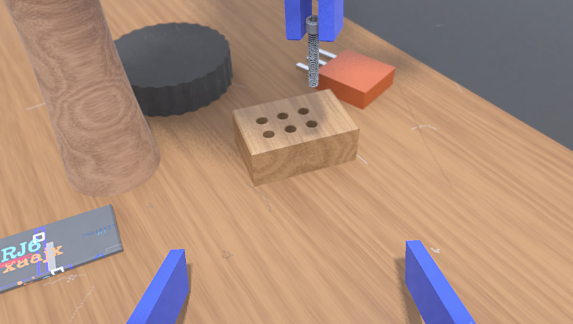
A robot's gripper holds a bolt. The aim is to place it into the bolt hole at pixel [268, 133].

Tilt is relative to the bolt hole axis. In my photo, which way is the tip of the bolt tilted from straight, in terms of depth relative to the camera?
Away from the camera

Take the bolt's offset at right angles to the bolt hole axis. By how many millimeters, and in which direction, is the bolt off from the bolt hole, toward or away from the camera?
11.6 mm toward the camera

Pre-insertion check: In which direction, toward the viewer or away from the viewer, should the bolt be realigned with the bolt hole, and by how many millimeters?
Away from the viewer, 11.6 mm
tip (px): (313, 84)
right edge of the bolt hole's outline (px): (274, 133)
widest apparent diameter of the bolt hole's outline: 12 px
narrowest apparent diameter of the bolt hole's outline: 8 px
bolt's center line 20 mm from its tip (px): (313, 23)
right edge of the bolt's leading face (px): (318, 83)
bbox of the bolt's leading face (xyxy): [308, 80, 318, 87]
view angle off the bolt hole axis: 50°
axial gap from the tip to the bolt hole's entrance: 0.0284 m
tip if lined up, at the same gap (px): (265, 63)
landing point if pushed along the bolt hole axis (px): (311, 155)
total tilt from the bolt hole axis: 5°
